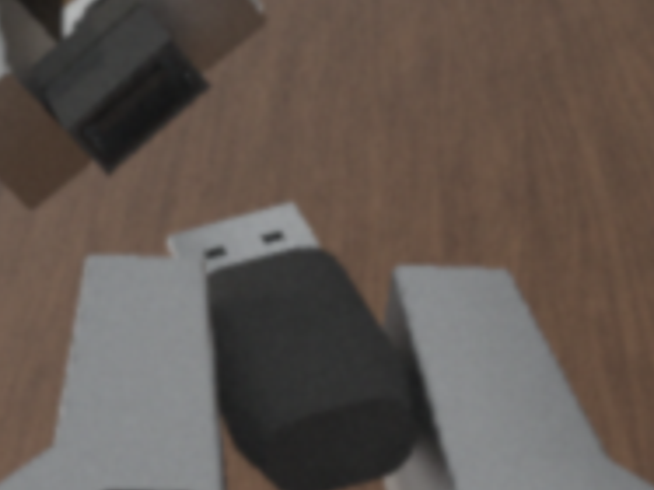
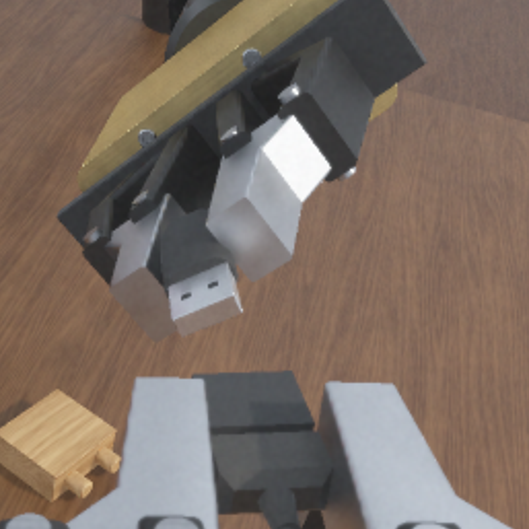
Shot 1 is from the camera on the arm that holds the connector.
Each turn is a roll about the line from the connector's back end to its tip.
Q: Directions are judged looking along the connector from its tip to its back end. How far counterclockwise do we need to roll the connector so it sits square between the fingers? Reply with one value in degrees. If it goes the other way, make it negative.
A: +15

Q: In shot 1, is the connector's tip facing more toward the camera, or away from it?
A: Away

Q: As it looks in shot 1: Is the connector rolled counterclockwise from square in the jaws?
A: Yes

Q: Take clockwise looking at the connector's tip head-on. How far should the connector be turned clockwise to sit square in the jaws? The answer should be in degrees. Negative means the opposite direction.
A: -15

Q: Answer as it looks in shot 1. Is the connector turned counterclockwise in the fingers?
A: Yes
